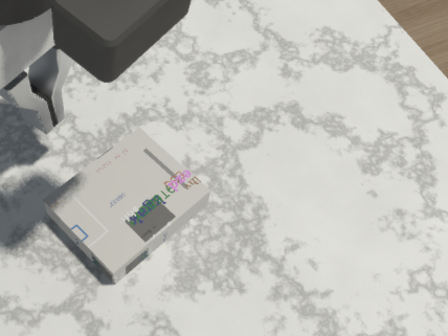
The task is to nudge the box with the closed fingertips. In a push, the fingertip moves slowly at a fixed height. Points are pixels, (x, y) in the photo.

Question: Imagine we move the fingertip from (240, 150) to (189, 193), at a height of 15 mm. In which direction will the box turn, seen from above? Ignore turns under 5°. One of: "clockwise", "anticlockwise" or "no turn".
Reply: clockwise
